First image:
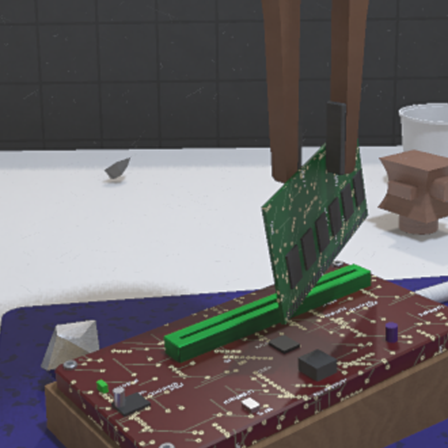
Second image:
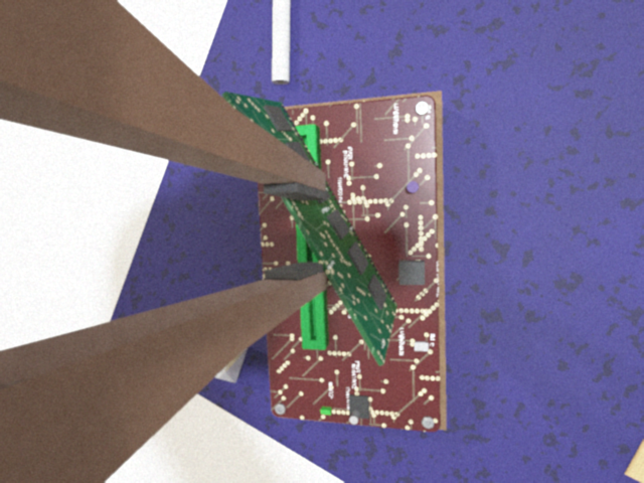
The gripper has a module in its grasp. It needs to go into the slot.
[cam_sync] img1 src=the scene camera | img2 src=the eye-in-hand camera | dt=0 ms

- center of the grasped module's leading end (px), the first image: (329, 264)
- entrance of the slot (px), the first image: (273, 301)
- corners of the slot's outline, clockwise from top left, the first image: (181, 335), (351, 269), (354, 271), (185, 337)
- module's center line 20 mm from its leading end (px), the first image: (322, 219)
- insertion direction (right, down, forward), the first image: [0.07, 0.96, 0.27]
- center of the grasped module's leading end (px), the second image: (339, 206)
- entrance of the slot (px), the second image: (308, 240)
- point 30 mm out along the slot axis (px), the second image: (286, 250)
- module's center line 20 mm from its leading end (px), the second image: (326, 216)
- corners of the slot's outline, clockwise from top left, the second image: (300, 139), (306, 138), (315, 337), (310, 337)
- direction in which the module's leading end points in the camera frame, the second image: [0.26, -0.23, 0.94]
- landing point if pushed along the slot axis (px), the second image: (347, 205)
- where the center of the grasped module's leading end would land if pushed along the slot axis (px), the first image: (330, 304)
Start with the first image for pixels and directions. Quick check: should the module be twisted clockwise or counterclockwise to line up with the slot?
clockwise
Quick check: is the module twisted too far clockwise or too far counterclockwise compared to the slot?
counterclockwise
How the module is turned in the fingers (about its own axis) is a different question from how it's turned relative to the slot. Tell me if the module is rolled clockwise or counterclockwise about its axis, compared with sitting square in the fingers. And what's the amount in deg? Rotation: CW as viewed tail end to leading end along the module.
27° counterclockwise
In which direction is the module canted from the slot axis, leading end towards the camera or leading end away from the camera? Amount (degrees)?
4° away
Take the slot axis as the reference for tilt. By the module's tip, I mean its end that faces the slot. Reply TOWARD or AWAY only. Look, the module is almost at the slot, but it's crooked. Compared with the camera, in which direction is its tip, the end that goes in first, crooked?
AWAY
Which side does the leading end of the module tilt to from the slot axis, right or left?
right
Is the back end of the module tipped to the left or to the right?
left
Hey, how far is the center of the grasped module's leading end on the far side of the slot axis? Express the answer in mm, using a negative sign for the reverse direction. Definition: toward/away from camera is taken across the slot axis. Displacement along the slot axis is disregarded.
-5
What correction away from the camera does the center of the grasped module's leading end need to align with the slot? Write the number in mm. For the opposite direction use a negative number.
5
